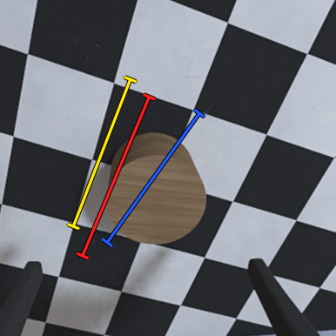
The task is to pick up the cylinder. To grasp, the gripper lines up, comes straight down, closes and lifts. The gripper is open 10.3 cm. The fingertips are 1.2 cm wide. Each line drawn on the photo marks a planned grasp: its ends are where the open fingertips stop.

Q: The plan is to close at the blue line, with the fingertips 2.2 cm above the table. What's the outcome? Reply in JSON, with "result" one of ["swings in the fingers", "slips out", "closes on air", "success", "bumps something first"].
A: {"result": "success"}
